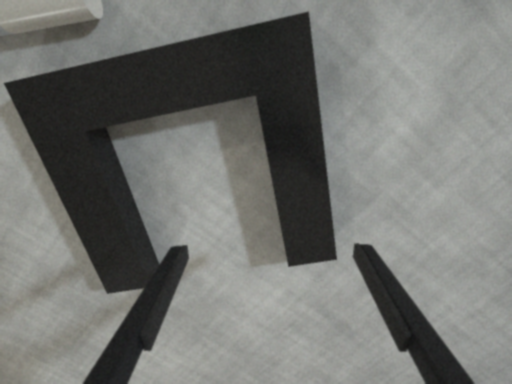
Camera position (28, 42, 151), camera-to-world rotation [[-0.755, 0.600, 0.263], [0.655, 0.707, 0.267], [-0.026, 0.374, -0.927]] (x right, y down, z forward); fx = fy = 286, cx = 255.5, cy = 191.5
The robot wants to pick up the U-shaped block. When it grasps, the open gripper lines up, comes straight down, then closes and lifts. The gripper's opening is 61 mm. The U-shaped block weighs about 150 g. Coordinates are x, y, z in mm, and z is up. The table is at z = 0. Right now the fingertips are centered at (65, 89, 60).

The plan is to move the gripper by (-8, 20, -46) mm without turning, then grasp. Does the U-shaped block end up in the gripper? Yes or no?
Yes

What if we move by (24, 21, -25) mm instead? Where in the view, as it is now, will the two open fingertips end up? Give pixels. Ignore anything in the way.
(197, 276) and (320, 275)

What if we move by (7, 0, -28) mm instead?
(193, 225) and (323, 223)
